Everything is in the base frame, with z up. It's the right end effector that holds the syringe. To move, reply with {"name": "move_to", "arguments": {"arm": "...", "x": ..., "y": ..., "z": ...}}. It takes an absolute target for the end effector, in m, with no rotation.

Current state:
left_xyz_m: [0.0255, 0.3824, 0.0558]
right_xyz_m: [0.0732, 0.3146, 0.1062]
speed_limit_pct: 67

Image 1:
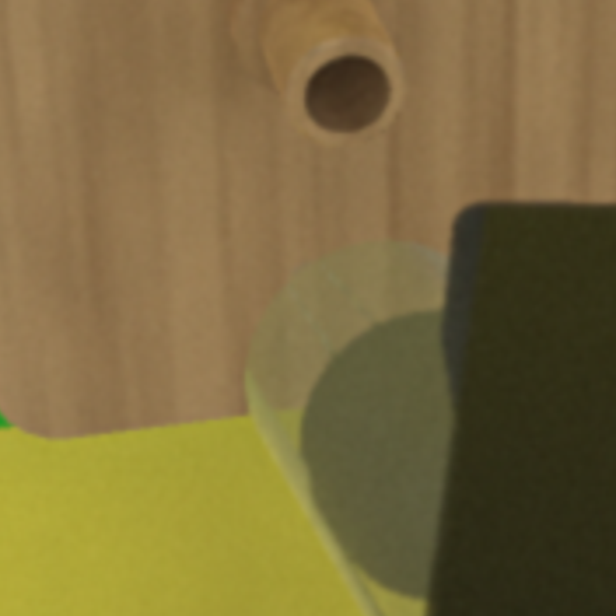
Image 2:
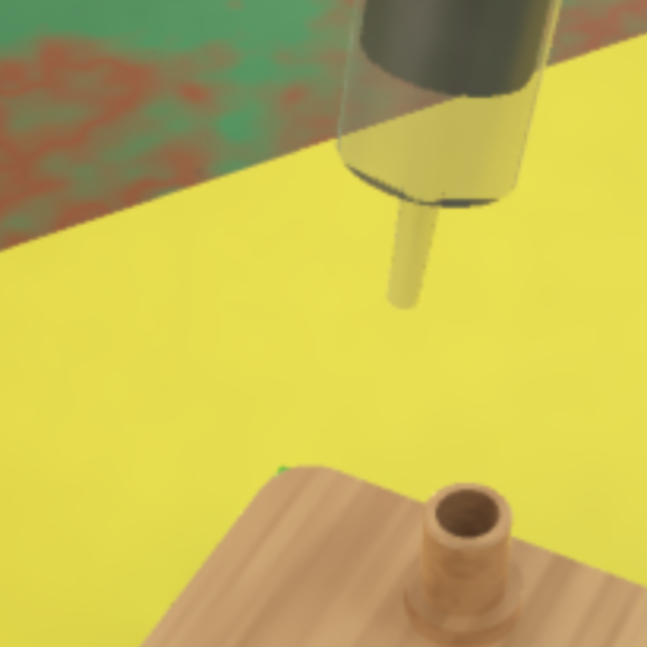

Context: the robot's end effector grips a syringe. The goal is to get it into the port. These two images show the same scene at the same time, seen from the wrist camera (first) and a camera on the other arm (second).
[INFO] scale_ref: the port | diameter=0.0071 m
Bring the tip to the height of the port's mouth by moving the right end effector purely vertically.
{"name": "move_to", "arguments": {"arm": "right", "x": 0.0732, "y": 0.3146, "z": 0.0804}}

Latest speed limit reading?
67%
